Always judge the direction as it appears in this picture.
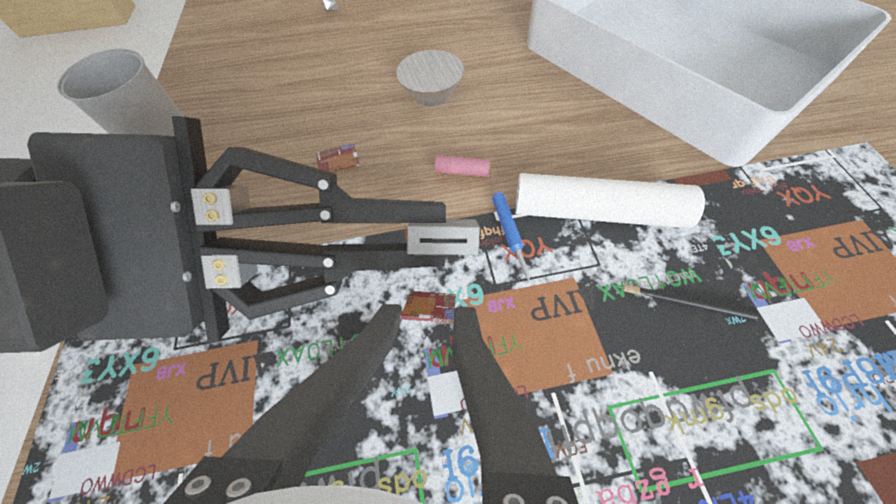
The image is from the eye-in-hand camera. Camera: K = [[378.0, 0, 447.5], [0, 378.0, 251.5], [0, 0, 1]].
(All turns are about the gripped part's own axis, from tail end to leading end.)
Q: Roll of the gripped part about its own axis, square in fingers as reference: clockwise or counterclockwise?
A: clockwise
